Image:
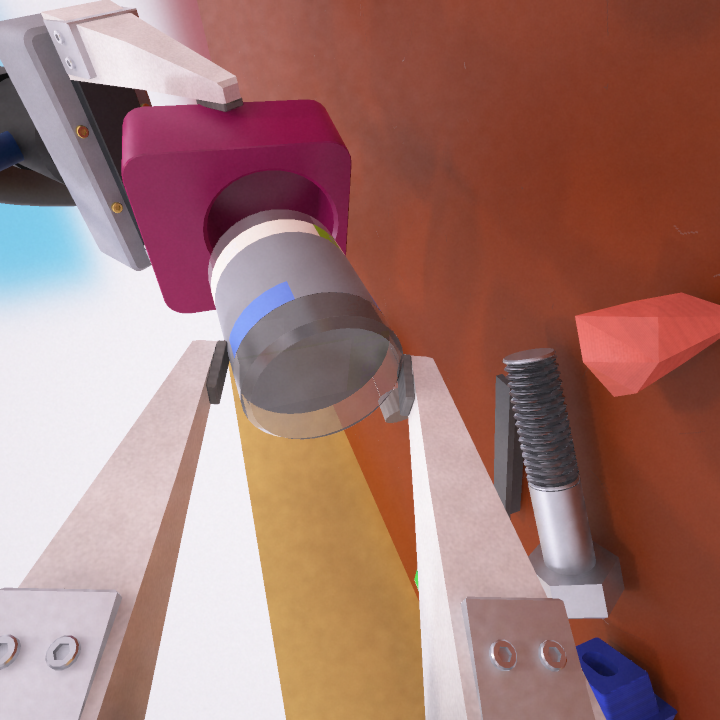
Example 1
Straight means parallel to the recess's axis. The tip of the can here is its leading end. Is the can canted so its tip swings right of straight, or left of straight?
Left
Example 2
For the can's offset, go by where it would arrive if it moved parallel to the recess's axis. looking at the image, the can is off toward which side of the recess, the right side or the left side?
the left side
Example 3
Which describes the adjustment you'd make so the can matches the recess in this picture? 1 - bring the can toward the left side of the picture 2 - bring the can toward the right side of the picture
2
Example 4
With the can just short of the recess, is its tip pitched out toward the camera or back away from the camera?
Back away from the camera
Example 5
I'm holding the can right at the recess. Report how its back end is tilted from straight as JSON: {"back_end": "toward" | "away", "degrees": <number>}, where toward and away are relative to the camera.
{"back_end": "toward", "degrees": 6}
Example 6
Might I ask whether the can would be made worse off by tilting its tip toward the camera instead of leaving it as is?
No
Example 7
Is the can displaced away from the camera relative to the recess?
No
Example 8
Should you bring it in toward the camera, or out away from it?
Out away from it
